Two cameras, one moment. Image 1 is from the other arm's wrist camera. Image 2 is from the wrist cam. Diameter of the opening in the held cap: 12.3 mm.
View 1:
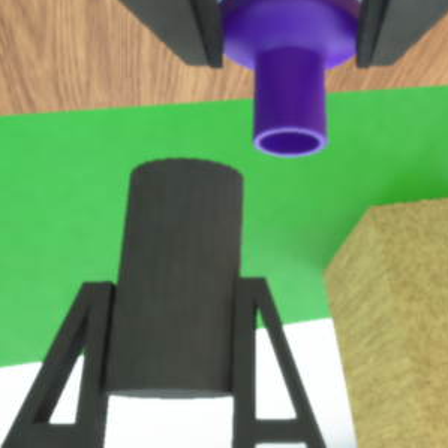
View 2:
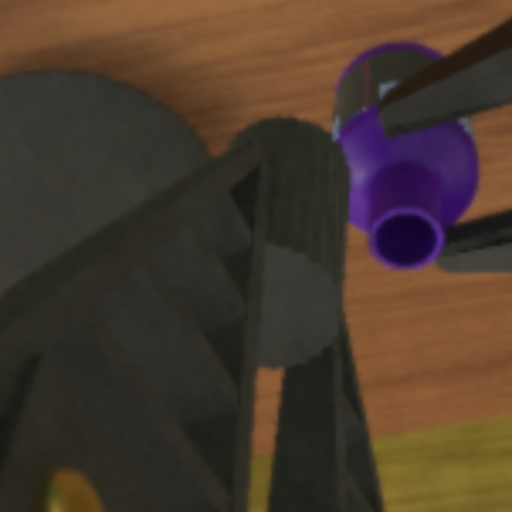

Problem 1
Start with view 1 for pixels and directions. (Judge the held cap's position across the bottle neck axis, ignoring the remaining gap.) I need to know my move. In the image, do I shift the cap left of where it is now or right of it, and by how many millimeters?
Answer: Right of it, 14.8 mm
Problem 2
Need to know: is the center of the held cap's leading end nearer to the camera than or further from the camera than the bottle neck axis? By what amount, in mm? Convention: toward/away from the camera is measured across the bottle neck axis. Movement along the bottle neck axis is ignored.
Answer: further, 12.7 mm
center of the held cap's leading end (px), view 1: (187, 177)
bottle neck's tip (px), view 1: (289, 143)
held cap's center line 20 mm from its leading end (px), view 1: (176, 314)
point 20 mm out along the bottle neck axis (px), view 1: (289, 290)
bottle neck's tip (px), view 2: (405, 240)
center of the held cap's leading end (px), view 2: (285, 173)
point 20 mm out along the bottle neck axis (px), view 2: (408, 328)
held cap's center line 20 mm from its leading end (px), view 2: (271, 257)
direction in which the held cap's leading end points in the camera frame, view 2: [0.03, -0.46, 0.89]
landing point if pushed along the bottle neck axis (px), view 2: (286, 170)
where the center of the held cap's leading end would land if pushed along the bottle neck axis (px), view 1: (187, 171)
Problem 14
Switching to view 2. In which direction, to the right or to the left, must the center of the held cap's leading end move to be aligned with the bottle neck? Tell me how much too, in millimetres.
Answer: right, 16.8 mm
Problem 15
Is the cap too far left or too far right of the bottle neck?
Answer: left
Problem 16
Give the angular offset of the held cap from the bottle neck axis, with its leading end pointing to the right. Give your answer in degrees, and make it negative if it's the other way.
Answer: 0
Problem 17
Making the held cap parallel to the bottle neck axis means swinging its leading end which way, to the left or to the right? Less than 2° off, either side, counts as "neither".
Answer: neither
